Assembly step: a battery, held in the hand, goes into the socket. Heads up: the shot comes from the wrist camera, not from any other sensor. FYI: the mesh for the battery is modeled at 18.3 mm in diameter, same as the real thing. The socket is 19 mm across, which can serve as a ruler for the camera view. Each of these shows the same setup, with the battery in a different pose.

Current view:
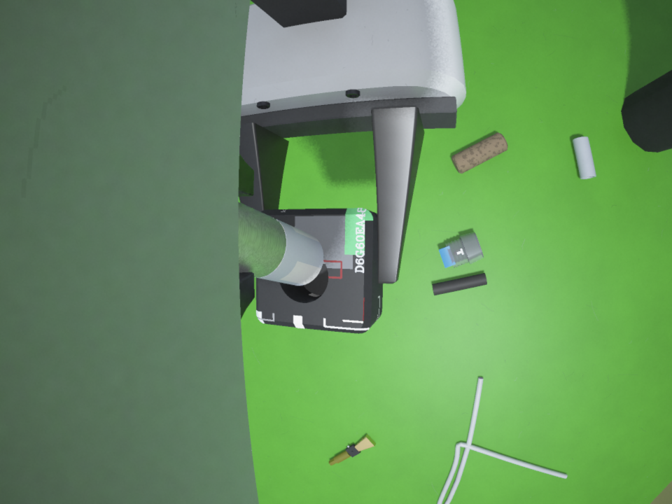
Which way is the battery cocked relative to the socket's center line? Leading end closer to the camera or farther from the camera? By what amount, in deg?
6° closer
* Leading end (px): (300, 259)
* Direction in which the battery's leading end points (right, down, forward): [0.43, 0.20, 0.88]

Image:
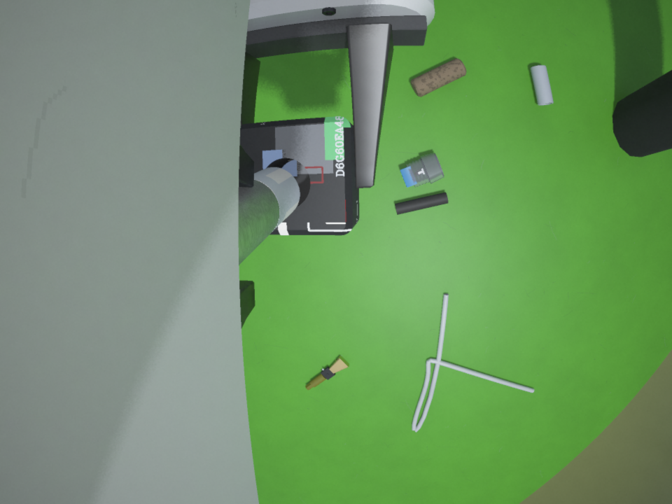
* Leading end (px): (274, 192)
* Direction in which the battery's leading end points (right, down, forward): [0.16, -0.34, 0.93]

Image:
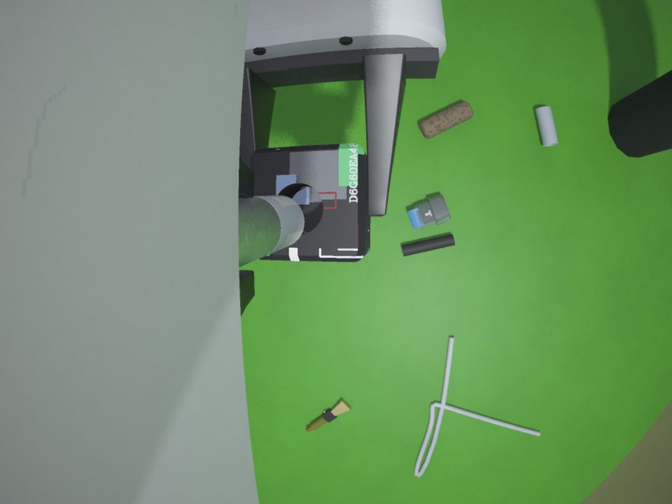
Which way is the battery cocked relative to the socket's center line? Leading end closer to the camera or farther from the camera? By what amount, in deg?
1° closer
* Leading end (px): (279, 221)
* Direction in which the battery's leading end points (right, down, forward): [0.21, -0.13, 0.97]

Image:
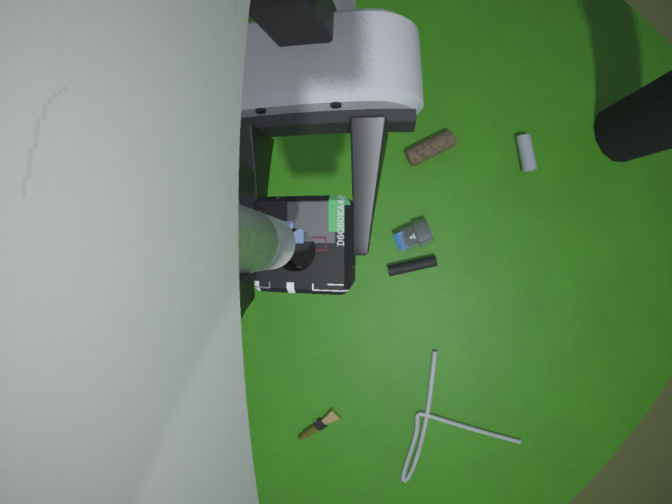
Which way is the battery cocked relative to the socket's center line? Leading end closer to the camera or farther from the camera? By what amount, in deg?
4° farther
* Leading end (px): (270, 243)
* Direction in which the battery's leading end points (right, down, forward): [0.11, 0.04, 0.99]
